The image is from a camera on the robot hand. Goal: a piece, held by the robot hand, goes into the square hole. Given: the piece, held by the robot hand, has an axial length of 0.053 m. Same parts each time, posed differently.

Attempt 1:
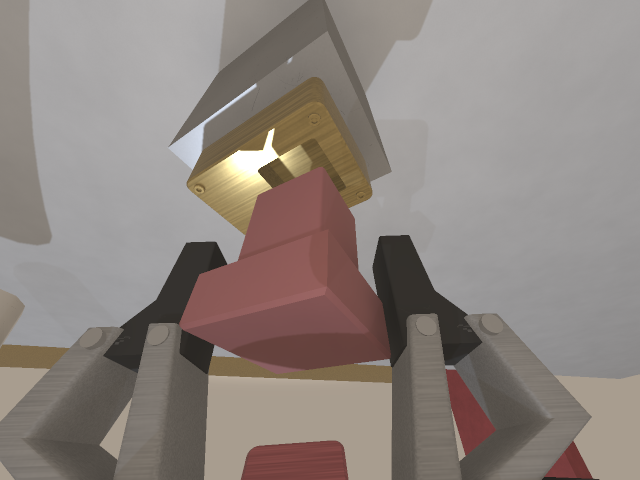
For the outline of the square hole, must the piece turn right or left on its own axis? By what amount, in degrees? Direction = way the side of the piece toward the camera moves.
left, 2°
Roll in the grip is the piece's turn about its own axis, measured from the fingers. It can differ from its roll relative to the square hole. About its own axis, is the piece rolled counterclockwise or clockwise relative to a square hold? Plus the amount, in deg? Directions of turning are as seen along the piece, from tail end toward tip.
counterclockwise, 27°
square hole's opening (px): (303, 179)

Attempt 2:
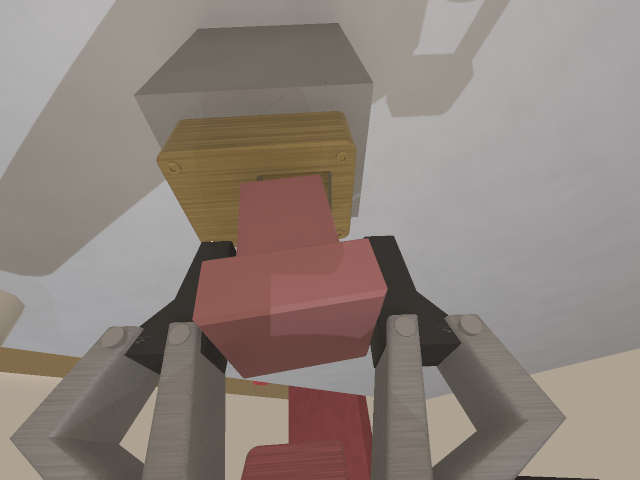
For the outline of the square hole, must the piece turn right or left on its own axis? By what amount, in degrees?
0°
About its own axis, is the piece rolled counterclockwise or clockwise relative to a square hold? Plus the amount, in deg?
0°
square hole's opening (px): (297, 202)

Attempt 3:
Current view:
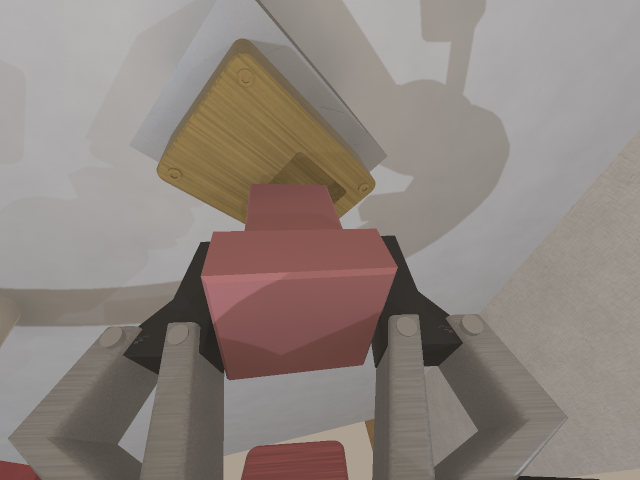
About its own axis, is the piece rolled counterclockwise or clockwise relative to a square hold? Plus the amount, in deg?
clockwise, 6°
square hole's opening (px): (301, 196)

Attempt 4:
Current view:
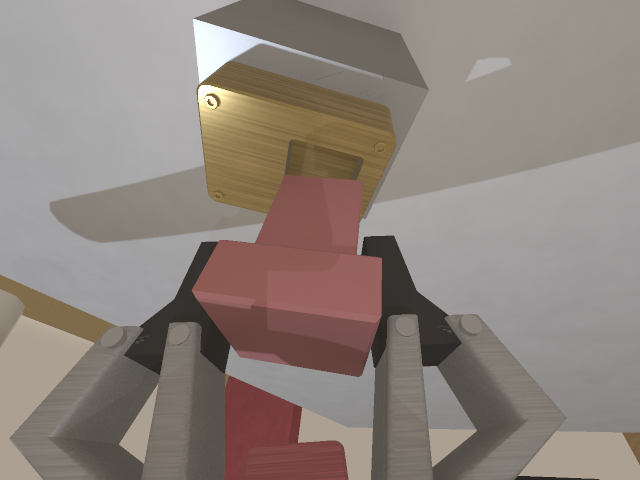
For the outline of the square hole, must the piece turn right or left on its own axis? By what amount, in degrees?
right, 14°
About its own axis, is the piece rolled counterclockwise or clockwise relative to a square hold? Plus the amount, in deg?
0°
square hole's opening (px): (319, 179)

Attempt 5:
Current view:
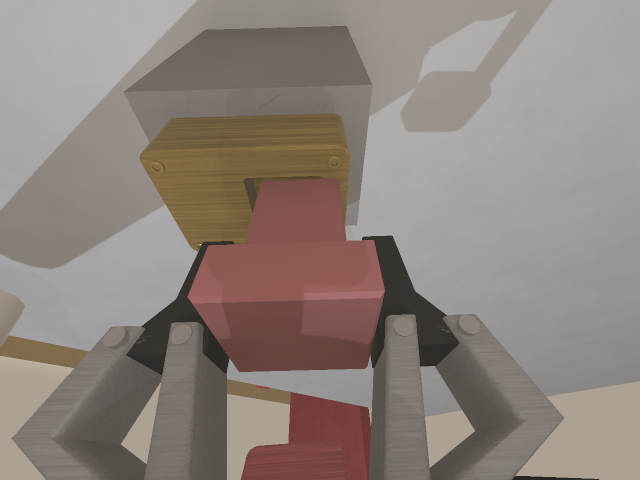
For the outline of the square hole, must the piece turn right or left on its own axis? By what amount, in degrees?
right, 1°
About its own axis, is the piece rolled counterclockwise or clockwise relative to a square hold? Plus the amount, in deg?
counterclockwise, 1°
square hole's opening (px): (287, 207)

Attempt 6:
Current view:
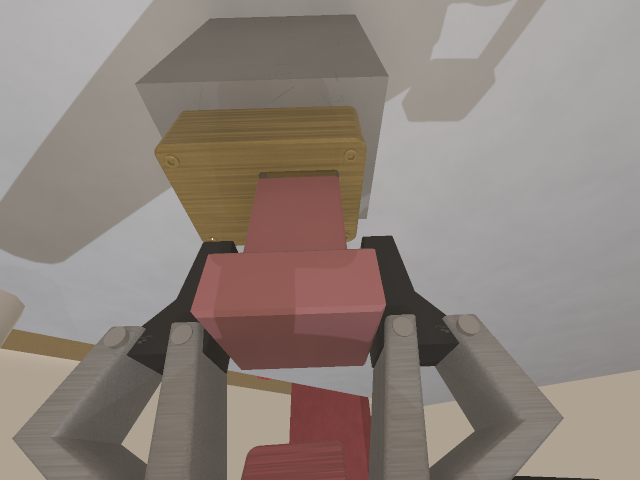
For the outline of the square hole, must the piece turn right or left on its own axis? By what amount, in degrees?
0°
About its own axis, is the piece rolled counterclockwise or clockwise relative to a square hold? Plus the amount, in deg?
0°
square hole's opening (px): (301, 201)

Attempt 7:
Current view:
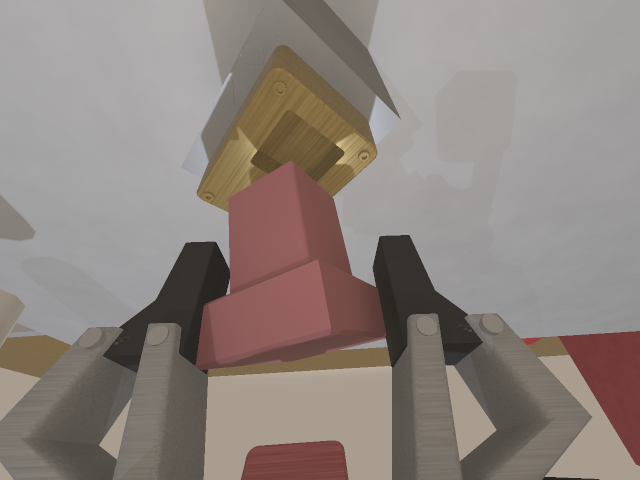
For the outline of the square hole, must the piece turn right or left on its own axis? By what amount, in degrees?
left, 18°
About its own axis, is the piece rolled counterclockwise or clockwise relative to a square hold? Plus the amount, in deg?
counterclockwise, 31°
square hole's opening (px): (297, 157)

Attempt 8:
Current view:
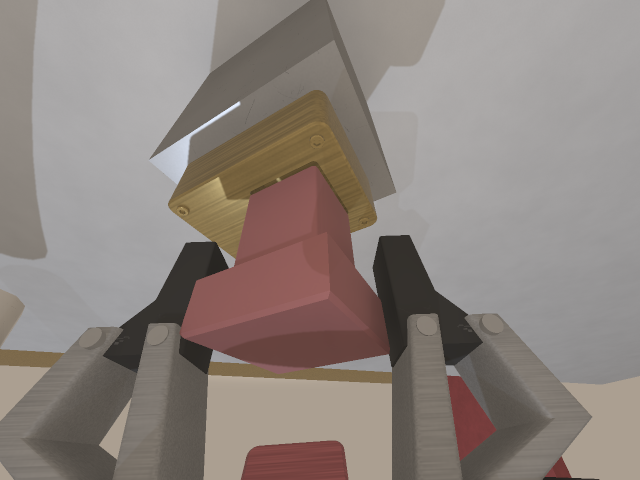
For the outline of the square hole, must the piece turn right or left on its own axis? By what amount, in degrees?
0°
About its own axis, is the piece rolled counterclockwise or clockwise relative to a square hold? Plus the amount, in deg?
counterclockwise, 27°
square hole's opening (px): (301, 203)
